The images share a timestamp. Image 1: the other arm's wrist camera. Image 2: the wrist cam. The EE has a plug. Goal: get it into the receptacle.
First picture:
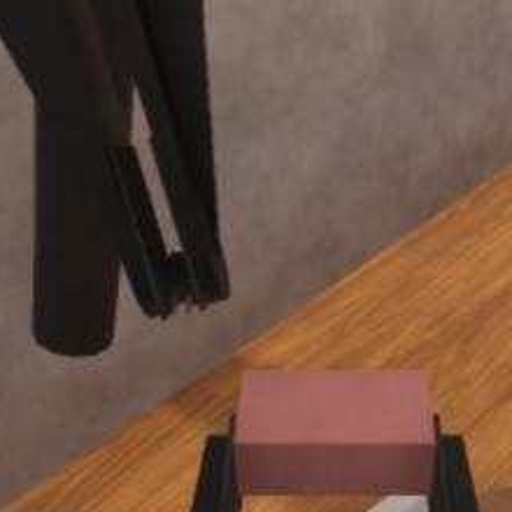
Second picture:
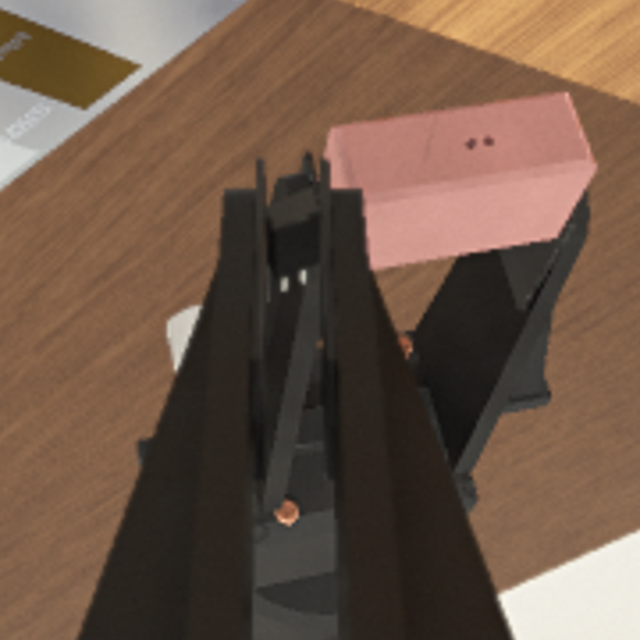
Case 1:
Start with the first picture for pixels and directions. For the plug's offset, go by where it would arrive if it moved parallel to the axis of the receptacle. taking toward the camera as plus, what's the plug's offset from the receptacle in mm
+12.6 mm

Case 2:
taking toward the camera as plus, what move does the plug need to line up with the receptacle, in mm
-12.6 mm

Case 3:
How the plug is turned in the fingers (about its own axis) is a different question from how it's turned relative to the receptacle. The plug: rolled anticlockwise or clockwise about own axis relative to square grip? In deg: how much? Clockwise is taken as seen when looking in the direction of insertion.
Unclear from this view: somewhere between 5° anticlockwise and 40° anticlockwise. I'd look again from closer, or from another side.

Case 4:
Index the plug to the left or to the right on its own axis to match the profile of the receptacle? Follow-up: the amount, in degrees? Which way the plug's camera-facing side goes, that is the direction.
Hard to tell from this view: somewhere between 40° left and 5° left. A closer look or another angle would help.

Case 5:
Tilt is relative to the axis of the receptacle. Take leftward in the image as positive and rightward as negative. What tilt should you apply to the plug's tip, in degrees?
6°

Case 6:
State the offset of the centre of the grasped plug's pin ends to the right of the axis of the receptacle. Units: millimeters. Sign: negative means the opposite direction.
-32.5

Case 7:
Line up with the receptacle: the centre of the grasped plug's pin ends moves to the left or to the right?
right
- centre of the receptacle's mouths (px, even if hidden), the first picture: (344, 392)
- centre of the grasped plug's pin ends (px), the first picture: (181, 314)
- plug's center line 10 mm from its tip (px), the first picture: (183, 286)
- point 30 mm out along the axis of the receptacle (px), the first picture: (343, 310)
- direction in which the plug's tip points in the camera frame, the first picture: [0.10, 0.65, -0.76]
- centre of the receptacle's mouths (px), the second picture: (479, 141)
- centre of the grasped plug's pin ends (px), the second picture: (293, 283)
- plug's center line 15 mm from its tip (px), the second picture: (292, 231)
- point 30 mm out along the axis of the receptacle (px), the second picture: (533, 11)
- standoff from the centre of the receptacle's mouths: 1.8 mm
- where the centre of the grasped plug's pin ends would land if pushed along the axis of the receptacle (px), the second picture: (291, 289)
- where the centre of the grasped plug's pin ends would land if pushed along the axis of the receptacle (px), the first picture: (180, 319)

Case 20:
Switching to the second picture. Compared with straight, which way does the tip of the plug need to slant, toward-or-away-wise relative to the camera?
Toward the camera

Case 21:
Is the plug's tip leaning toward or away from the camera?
It's leaning away from the camera.
